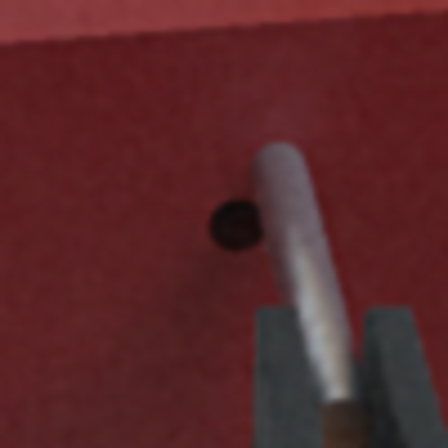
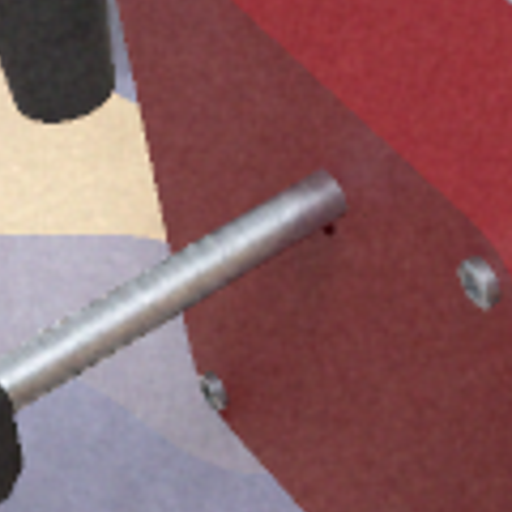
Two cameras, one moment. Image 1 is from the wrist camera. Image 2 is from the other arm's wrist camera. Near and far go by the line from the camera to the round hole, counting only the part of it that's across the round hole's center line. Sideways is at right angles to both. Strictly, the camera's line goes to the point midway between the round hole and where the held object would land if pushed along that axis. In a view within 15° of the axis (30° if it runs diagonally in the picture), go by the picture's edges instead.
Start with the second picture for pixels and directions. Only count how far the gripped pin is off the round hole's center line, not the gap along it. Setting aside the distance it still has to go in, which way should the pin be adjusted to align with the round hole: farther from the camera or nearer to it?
Farther
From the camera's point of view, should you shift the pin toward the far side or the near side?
The far side
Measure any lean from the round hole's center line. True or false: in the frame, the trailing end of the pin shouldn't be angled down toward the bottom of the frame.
True
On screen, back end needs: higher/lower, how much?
Higher, 2°
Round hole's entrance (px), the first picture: [237, 225]
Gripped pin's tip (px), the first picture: [277, 168]
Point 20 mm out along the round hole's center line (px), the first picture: [257, 341]
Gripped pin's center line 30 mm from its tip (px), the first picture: [322, 352]
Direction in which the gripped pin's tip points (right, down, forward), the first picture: [-0.03, -0.40, 0.91]
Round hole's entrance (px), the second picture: [319, 212]
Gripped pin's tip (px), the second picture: [332, 191]
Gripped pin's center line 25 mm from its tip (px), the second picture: [69, 348]
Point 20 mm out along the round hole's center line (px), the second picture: [113, 327]
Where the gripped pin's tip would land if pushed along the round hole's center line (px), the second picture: [334, 190]
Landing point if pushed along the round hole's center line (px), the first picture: [277, 167]
